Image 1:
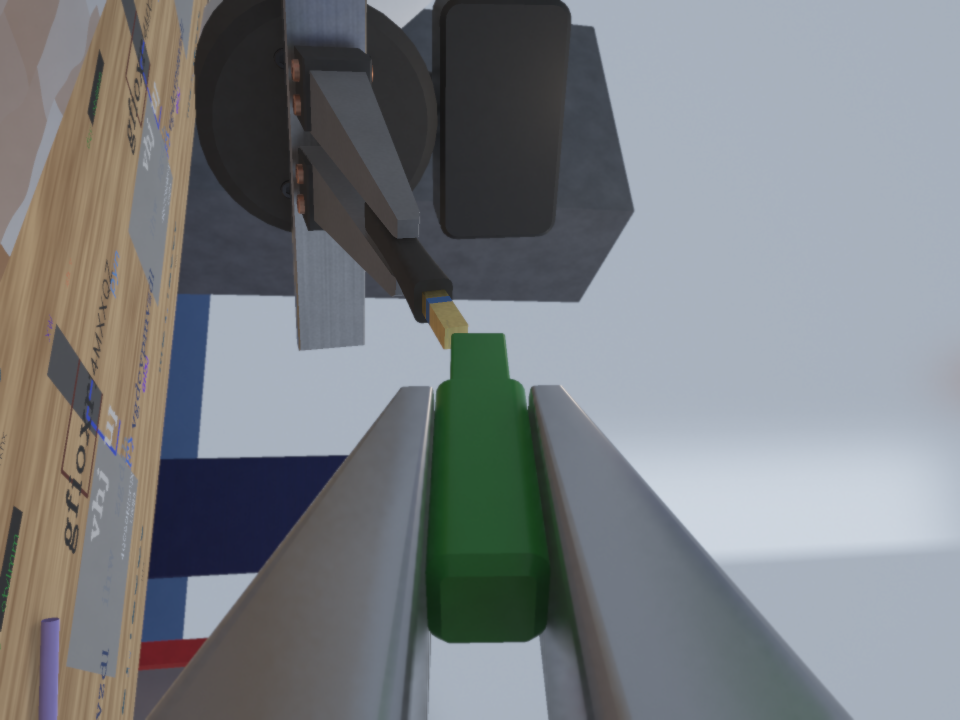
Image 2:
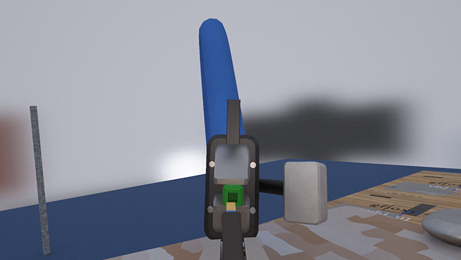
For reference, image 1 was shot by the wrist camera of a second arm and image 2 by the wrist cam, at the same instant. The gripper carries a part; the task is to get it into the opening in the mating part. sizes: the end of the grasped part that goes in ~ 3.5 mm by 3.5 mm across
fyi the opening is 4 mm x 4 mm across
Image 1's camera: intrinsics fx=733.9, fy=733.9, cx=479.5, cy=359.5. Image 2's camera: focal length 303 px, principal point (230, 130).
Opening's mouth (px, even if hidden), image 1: (478, 356)
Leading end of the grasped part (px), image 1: (456, 337)
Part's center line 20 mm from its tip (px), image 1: (419, 278)
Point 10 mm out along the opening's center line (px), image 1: (476, 322)
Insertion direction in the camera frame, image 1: [0.02, 0.49, -0.87]
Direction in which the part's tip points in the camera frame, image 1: [0.32, 0.50, -0.81]
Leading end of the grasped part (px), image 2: (230, 206)
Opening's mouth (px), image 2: (232, 197)
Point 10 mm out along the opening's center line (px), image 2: (232, 199)
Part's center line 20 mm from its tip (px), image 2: (231, 230)
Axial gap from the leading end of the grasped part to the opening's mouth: 6.8 mm
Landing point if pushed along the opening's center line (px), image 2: (230, 204)
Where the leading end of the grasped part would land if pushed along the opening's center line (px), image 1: (455, 361)

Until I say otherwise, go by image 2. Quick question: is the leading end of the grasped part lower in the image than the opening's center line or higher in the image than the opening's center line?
Lower

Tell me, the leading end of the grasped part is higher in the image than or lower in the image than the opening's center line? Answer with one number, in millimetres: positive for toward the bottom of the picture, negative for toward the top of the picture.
2.9

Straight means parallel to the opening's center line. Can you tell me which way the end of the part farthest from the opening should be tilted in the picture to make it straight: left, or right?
Left

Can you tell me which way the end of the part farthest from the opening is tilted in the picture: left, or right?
Right

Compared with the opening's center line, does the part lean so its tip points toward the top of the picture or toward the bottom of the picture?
Up
